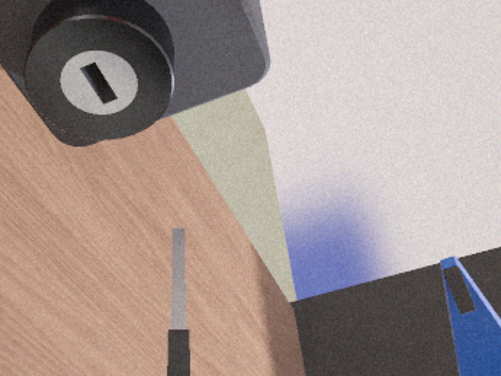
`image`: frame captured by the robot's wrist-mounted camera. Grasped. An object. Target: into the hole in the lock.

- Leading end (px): (178, 231)
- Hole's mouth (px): (99, 83)
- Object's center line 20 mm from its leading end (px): (178, 307)
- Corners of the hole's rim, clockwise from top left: (79, 68), (95, 61), (118, 98), (103, 104)
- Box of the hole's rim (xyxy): [79, 61, 118, 104]
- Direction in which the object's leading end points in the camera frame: [0.00, -0.72, 0.70]
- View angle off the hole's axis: 35.6 degrees
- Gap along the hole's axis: 7.7 mm
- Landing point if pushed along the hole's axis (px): (178, 205)
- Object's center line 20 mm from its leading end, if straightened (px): (179, 308)
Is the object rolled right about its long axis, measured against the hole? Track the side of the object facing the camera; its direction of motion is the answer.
Yes
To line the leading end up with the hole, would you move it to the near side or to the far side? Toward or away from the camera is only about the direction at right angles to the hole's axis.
Near side
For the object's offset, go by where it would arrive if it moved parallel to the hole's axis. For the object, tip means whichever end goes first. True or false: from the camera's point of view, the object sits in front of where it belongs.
False
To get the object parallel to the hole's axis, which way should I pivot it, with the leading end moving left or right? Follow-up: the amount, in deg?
Left, 0.5 degrees
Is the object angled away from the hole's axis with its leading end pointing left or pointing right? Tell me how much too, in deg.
Right, 0.5 degrees
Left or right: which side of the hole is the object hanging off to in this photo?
right
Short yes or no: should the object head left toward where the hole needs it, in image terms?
Yes
